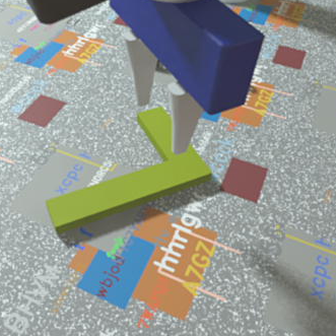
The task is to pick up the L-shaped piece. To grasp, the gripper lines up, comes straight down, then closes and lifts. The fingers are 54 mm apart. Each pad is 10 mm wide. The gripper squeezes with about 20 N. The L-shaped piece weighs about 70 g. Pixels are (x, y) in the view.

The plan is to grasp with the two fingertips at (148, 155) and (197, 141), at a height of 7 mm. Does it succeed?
Yes.
